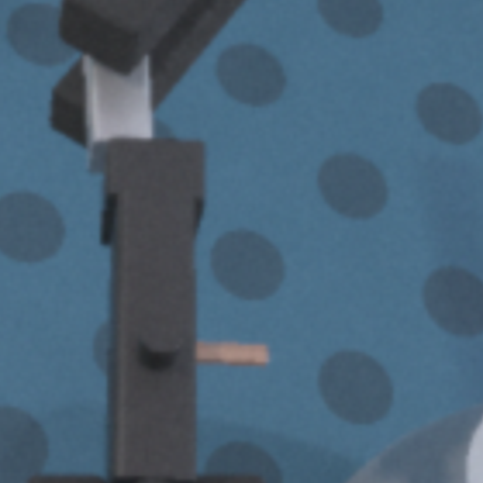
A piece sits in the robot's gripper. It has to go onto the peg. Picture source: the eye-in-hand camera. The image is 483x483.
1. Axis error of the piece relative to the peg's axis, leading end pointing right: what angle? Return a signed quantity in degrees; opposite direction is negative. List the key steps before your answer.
Leading end at (151, 165)
30 mm back along its center line: (149, 393)
If it were straight, that would be at (165, 394)
The difference has a component of 15.7 px left
At about 9.27 px/mm, that's 15.7 / 9.27 = 1.7 mm
Its back end leans asin(1.7 / 30) = 3° that way, so its leading end points right
Answer: 3
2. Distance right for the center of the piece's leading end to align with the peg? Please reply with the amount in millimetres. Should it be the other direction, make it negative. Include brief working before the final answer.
Leading end at (151, 165), peg at (120, 157)
Gap along the axis ≈ 0.5 mm
Pushed straight on, it lands at (151, 161)
Its miss has a component of 31.2 px right
Scale that way ≈ 8.51 px/mm
Offset = 31.2 / 8.51 = 3.7 mm
Answer: -3.7
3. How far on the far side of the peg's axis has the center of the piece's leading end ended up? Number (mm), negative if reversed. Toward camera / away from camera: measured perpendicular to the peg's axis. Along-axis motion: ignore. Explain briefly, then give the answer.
Leading end at (151, 165), peg at (120, 157)
Gap along the axis ≈ 0.5 mm
Pushed straight on, it lands at (151, 161)
Its miss has a component of 6.3 px away from the camera
Scale that way ≈ 4.92 px/mm
Offset = 6.3 / 4.92 = 1.3 mm
Answer: 1.3
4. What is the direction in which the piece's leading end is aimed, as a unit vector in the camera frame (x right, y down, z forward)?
[0.06, -0.91, 0.41]
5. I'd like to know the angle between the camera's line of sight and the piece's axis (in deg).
55
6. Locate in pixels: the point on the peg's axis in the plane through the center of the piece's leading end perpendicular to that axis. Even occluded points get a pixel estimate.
(120, 161)
